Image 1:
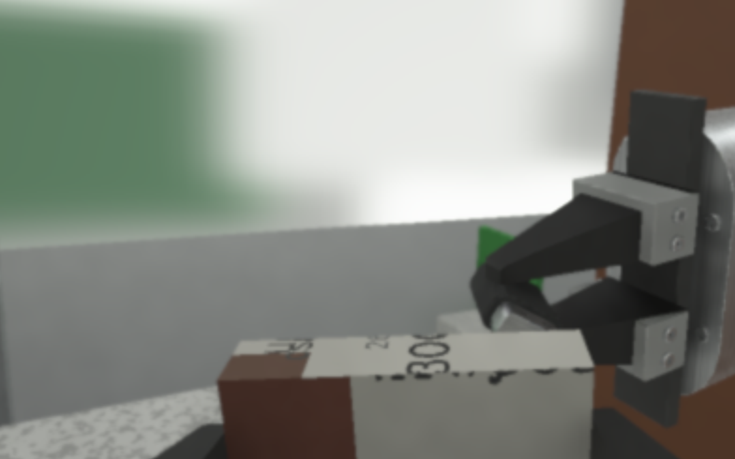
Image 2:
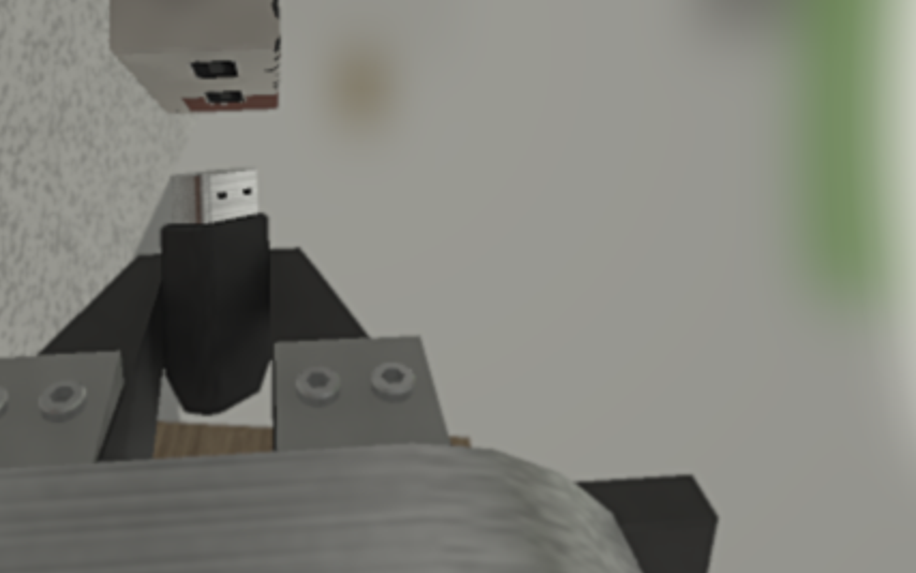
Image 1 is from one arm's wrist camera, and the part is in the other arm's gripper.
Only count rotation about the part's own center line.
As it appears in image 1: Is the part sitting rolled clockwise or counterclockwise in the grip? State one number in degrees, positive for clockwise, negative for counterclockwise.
32
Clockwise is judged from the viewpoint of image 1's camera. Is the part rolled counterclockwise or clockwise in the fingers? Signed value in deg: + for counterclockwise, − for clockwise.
-32
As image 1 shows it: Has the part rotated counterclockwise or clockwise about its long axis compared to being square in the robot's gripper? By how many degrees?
32° clockwise
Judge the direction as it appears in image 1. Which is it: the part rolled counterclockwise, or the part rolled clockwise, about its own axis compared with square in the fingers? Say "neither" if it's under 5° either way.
clockwise
